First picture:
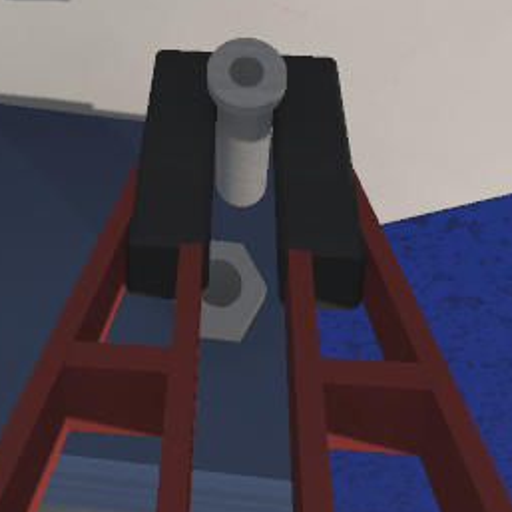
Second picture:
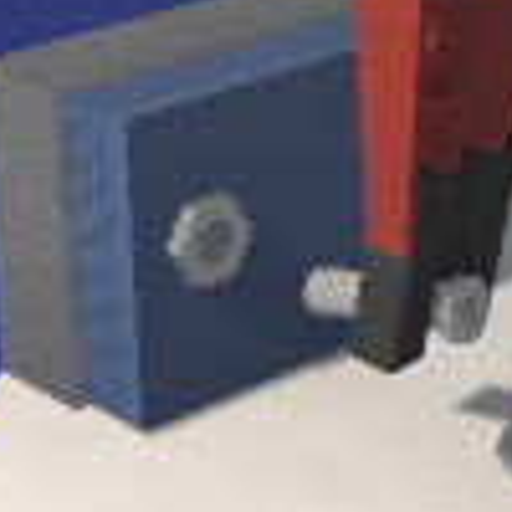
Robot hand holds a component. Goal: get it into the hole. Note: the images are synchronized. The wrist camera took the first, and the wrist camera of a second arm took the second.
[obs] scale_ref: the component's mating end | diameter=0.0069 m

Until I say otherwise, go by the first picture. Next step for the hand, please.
Swing the component's back end 5° to the right and 10° further from the camera, pivoting on its tip. Shift the component 0.9 mm nearer to the camera. Then guide it straight in.
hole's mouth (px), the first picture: (218, 282)
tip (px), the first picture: (241, 181)
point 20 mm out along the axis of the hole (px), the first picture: (238, 202)
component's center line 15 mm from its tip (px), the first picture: (244, 123)
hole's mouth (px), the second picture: (216, 243)
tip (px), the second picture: (320, 290)
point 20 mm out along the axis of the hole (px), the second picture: (304, 278)
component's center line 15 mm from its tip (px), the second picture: (402, 301)
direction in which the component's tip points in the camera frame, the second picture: [-0.67, -0.17, 0.73]
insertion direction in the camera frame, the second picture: [-0.59, -0.35, 0.73]
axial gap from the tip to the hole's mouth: 23.2 mm
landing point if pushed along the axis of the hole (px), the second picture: (217, 248)
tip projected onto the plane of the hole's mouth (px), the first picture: (217, 275)
